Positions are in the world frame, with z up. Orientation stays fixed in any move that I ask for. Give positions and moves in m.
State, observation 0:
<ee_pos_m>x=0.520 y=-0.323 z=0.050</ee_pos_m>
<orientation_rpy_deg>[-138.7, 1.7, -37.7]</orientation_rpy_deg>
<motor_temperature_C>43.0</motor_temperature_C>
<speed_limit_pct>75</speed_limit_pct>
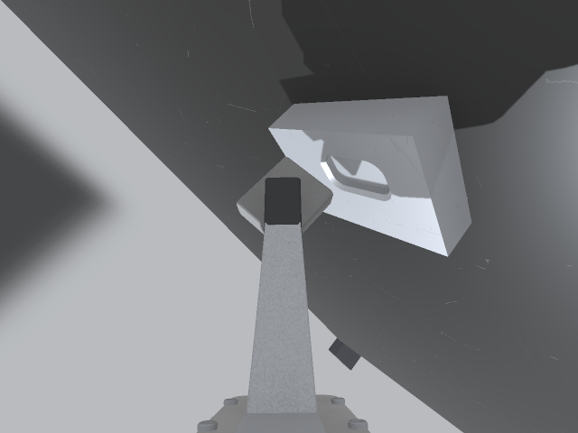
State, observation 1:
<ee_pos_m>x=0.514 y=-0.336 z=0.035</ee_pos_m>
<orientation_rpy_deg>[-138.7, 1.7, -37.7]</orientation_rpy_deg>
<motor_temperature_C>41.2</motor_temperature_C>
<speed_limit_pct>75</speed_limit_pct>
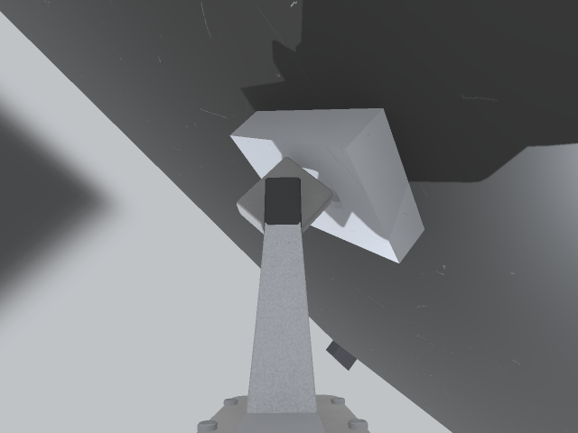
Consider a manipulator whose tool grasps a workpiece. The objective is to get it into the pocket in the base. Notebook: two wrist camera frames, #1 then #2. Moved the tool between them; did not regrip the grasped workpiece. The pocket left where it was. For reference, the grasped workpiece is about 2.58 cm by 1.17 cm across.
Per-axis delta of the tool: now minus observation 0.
x=-0.006 y=-0.013 z=-0.015
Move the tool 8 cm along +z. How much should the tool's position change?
x=0.000 y=0.000 z=0.080
